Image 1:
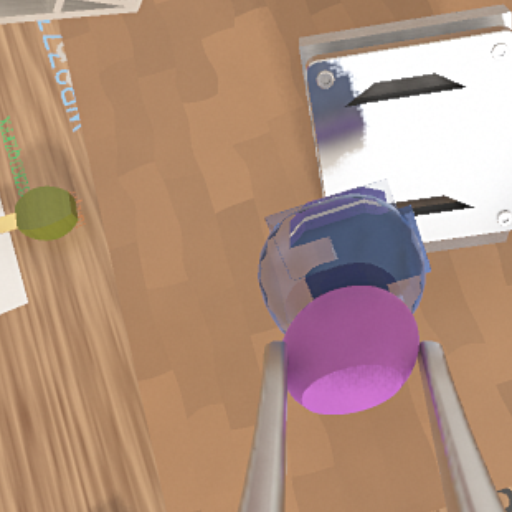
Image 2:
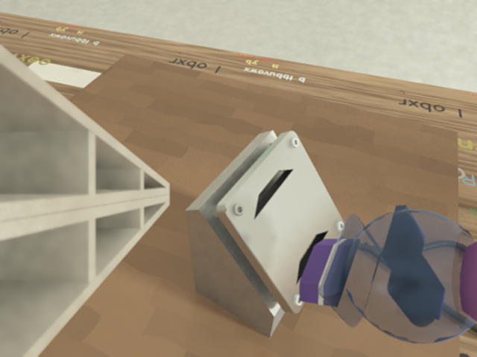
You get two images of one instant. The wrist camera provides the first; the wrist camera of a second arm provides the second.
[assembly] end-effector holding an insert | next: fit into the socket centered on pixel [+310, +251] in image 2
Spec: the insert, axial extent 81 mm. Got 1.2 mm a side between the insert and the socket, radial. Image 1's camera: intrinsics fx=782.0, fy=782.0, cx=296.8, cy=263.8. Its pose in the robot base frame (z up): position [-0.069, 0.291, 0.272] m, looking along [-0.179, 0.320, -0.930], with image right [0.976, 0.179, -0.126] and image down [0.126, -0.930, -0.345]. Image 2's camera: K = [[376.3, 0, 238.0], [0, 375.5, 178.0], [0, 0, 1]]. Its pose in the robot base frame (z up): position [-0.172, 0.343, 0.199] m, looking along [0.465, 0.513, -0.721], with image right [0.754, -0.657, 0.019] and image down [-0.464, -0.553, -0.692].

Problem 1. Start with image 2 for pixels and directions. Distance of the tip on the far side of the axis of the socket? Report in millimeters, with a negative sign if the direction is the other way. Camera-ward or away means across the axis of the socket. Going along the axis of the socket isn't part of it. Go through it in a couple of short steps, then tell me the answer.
Image 2: tip at [309, 265], socket at [310, 251]
Image 1: tip at [334, 199], socket at [416, 207]
Let g be the gap along the axis, d the offset away from image 2's camera, and s the offset downward in image 2
s ≈ 5.8 mm
In image 2 it looks -0.5 mm out along the axis: 0.8 g + 0.6 d - 0.01 s = -0.5
In image 1 it looks -21.3 mm across the axis (right is positive): 0.55 d - 0.83 s = -21.3
Solving: g = 21.9 mm, d = -30.0 mm
Answer: -30.0
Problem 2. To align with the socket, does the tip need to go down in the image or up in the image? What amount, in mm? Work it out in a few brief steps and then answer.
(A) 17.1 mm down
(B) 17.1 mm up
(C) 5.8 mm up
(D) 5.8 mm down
Tip at [309, 265], socket at [310, 251]
Gap along the axis ≈ 21.8 mm
Pushed straight in, it lands at [267, 262]
Its miss has a component of 13.1 px down in the image
Scale that way ≈ 2.26 px/mm
Offset = 13.1 / 2.26 = 5.8 mm
Answer: C
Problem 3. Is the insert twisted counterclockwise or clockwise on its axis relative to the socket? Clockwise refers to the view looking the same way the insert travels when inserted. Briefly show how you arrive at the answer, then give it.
Across its tip, its midline runs from [297, 295] to [320, 238]
Matched to the socket, that would run from [294, 291] to [322, 242]
So it's rolled about 10° counterclockwise
Answer: counterclockwise
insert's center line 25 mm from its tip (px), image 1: [338, 244]
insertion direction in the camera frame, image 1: [0.00, -0.52, 0.85]
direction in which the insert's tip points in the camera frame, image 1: [0.00, -0.52, 0.85]
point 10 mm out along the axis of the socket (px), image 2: [328, 252]
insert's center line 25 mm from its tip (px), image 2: [370, 270]
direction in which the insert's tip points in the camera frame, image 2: [-0.67, 0.11, 0.73]
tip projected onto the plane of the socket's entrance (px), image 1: [331, 167]
